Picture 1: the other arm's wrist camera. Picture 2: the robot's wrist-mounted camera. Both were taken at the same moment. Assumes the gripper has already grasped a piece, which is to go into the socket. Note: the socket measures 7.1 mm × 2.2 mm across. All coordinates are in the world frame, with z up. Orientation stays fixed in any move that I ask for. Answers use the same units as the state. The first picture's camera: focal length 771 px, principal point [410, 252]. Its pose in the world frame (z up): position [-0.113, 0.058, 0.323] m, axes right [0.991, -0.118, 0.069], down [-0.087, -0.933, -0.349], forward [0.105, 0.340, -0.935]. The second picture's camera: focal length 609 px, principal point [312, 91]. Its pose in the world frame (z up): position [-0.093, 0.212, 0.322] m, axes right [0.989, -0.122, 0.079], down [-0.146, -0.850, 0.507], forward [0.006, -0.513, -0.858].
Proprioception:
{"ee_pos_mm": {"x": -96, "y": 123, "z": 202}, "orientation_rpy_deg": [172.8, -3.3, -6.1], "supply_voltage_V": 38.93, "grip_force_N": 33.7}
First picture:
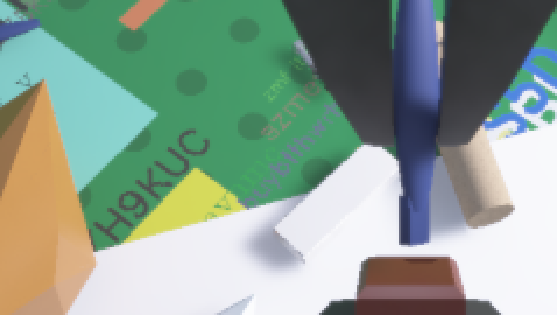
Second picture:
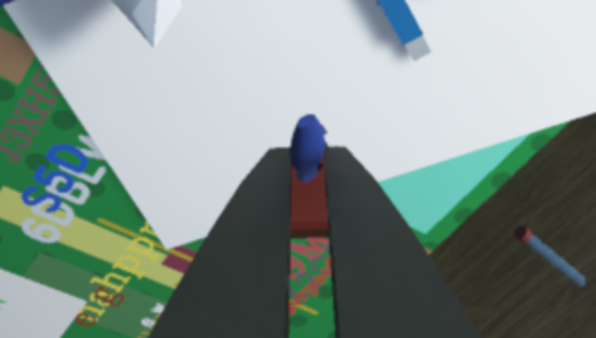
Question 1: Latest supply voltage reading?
38.93 V

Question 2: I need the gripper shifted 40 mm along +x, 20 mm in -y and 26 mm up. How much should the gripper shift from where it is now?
{"x": 40, "y": -20, "z": 26}

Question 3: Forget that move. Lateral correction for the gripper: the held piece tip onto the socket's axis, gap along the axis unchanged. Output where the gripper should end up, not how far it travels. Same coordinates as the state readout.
{"x": -95, "y": 125, "z": 199}
